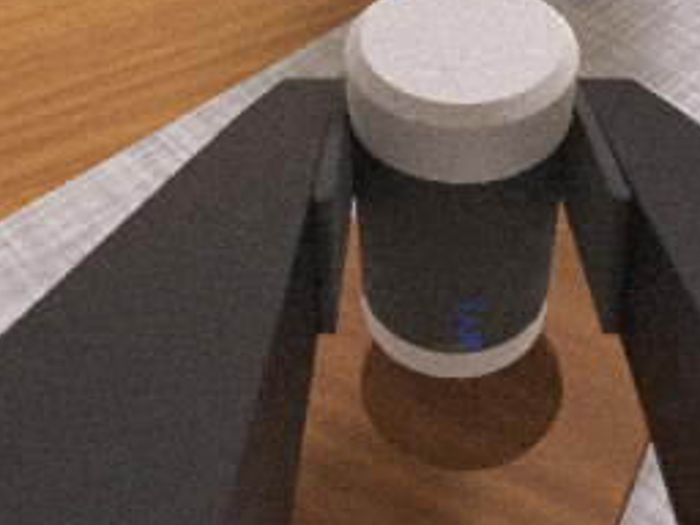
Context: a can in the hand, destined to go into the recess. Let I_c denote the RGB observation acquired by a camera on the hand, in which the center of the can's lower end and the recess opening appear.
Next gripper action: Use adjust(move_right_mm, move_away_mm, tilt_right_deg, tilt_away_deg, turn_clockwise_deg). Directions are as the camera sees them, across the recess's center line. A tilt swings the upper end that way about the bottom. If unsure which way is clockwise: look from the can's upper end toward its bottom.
adjust(1.7, 0.1, 0, 0, 0)
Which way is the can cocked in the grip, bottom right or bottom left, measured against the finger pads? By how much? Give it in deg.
1 degree right
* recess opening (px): (461, 376)
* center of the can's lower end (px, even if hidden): (454, 306)
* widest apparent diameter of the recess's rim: 204 px
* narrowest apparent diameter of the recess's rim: 176 px
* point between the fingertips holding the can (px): (456, 131)
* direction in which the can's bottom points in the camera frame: [0.01, 0.71, 0.70]
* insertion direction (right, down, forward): [0.00, 0.71, 0.70]
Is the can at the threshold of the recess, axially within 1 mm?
no
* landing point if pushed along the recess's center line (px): (451, 376)
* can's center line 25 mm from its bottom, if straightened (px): (457, 202)
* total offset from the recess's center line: 1.7 mm
